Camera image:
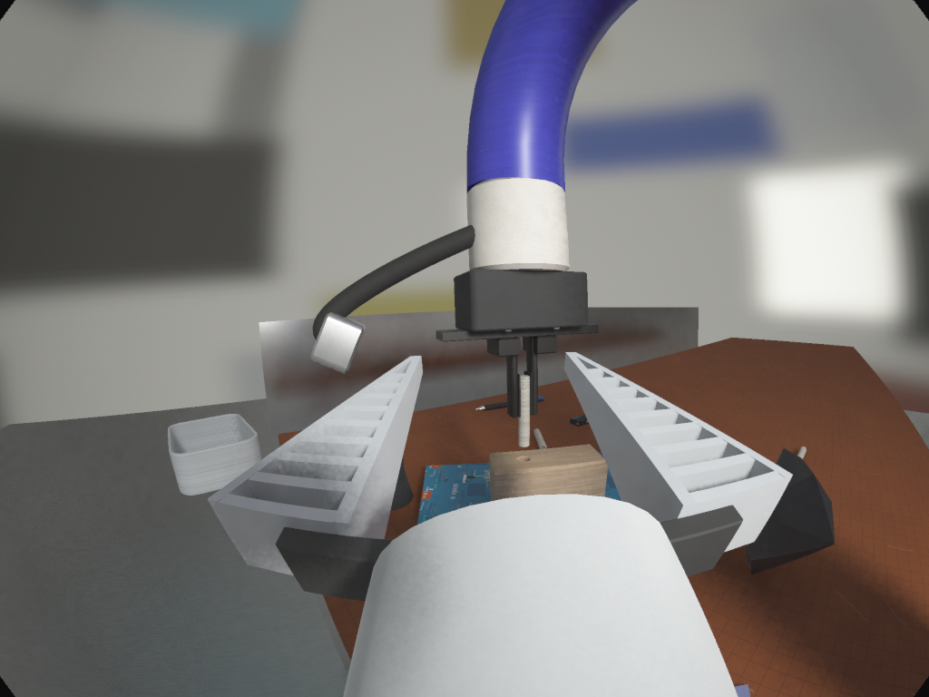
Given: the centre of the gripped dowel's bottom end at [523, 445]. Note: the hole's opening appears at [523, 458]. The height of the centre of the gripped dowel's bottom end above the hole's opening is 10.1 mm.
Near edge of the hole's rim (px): [523, 461]
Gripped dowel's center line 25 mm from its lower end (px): [524, 412]
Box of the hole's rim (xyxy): [518, 456, 529, 461]
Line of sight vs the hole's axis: 65.7 deg
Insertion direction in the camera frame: [0.04, 0.99, 0.11]
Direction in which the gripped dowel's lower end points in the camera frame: [0.04, 0.99, 0.11]
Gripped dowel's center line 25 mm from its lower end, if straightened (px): [524, 412]
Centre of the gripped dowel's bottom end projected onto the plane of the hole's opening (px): [523, 458]
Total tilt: 0.0 deg
